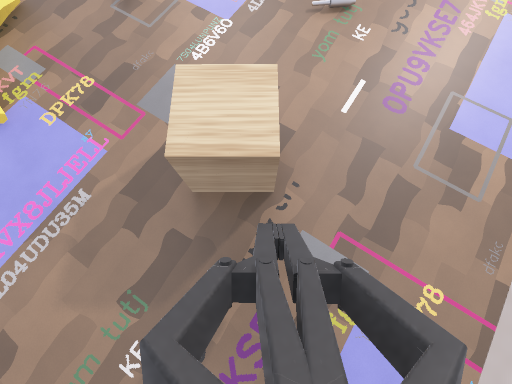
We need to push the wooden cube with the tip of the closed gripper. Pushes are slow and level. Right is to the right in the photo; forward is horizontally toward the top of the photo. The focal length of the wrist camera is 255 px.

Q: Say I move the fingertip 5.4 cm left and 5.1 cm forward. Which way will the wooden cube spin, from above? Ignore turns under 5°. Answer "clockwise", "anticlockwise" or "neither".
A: clockwise

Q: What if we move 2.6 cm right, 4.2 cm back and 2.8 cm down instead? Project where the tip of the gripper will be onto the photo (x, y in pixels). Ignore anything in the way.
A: (315, 305)

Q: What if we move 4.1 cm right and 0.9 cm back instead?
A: (347, 249)

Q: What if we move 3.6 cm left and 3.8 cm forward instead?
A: (218, 173)

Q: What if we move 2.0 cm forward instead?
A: (275, 199)

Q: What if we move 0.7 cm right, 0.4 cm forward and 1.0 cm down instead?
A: (285, 229)
